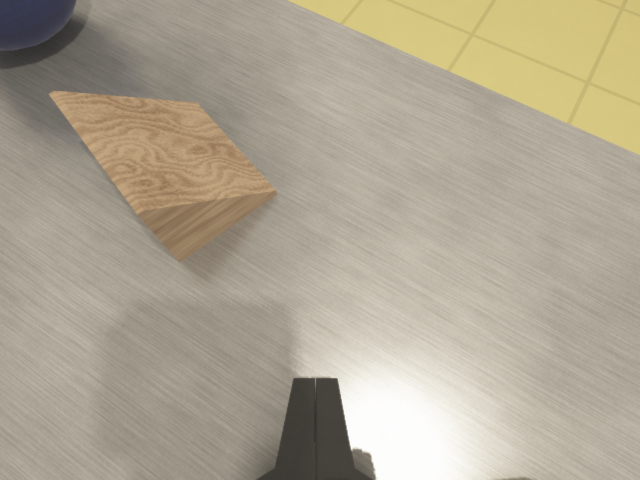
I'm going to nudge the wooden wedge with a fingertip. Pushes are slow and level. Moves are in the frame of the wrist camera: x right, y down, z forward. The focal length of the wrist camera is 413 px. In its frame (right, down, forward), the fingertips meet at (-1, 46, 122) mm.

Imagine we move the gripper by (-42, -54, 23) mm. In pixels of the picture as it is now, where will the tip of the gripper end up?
(195, 216)

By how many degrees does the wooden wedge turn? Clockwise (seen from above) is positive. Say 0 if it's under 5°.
0
